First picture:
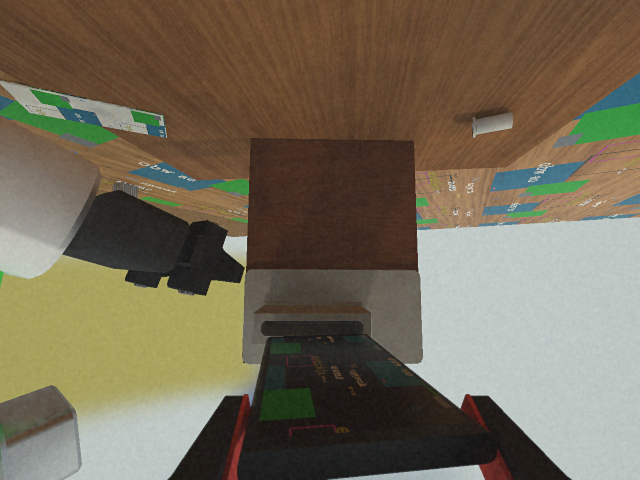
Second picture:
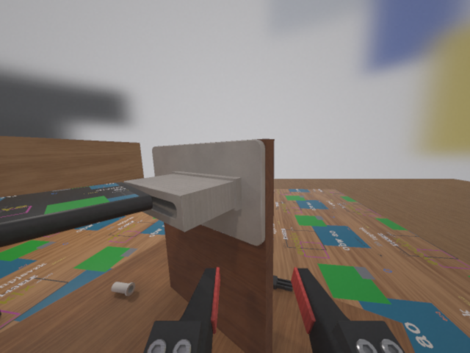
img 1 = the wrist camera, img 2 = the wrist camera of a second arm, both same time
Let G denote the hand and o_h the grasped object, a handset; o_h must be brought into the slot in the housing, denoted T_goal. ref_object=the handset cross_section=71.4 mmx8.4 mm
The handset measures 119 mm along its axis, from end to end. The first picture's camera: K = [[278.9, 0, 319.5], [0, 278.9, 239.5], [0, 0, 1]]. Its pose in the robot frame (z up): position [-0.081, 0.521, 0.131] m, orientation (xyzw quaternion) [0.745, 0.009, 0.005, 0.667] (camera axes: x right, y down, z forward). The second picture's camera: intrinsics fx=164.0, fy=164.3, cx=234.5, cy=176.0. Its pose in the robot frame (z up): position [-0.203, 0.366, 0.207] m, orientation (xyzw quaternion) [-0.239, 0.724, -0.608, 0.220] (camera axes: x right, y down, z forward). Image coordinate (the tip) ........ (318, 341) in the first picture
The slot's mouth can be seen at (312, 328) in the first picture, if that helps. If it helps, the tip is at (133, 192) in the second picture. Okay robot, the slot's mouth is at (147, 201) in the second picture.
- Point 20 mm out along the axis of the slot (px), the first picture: (312, 334)
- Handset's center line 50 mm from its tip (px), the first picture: (331, 366)
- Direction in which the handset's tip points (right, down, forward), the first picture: [-0.13, 0.10, 0.99]
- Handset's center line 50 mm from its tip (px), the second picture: (17, 213)
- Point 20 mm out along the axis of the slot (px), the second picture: (115, 209)
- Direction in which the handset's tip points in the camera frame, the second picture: [0.70, -0.13, 0.71]
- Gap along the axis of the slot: 7 mm
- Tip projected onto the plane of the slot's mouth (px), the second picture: (143, 190)
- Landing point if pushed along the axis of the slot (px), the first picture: (318, 339)

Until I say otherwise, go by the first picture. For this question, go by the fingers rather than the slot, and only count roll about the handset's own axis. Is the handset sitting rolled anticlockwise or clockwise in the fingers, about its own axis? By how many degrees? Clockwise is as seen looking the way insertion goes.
0°

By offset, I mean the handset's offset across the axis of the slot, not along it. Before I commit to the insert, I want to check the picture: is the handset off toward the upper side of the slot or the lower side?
It's off toward the lower side in the picture.

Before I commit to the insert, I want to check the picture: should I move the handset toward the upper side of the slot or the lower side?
Move it toward the upper side in the picture.

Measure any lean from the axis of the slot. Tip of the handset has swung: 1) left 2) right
1

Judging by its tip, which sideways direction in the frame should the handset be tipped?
Right

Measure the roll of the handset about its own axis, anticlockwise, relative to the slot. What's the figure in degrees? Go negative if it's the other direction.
0

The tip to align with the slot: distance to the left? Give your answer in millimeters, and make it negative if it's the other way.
4

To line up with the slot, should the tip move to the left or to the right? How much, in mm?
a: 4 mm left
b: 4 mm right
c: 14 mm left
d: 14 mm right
a
